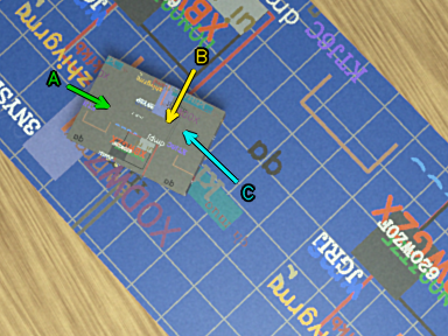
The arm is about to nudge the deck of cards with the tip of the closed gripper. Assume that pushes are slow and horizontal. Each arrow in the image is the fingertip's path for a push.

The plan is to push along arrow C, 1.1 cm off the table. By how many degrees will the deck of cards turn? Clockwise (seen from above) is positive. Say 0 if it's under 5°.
-14
